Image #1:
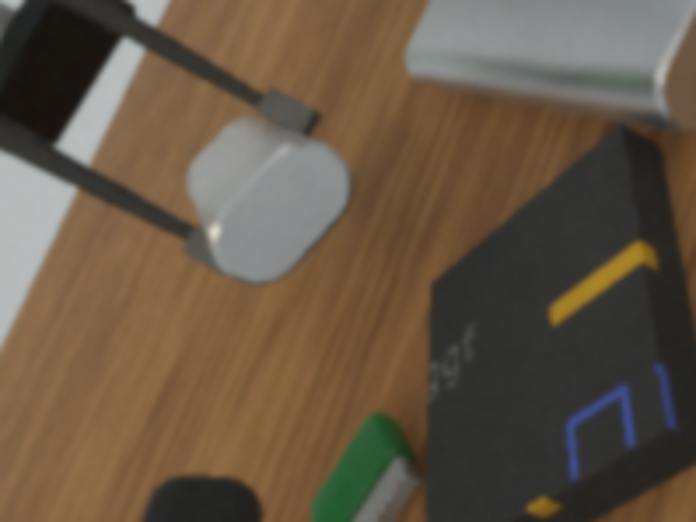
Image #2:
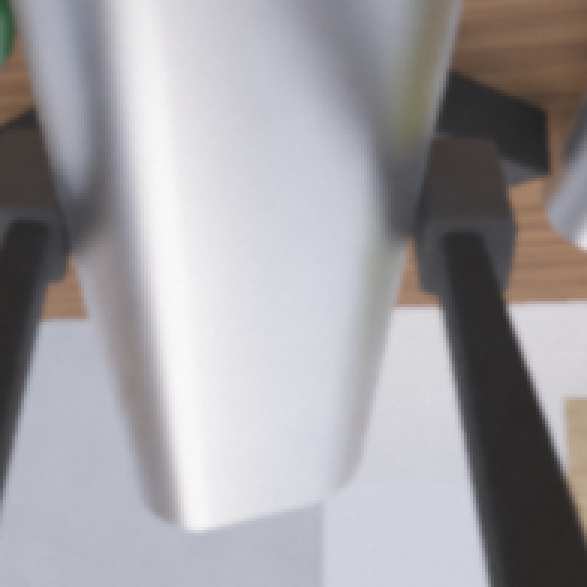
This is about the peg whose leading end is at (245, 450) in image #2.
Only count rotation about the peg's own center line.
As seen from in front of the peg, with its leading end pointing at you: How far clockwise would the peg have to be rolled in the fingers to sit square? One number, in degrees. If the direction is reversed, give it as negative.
-15

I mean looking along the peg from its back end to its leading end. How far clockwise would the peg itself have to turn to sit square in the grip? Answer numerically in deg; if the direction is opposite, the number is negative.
+15

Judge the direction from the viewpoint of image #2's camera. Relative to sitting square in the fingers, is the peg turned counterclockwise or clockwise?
counterclockwise

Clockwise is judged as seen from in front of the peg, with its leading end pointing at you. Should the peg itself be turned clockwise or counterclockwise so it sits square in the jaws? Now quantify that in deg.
counterclockwise, 15 deg

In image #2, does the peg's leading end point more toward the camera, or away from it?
away
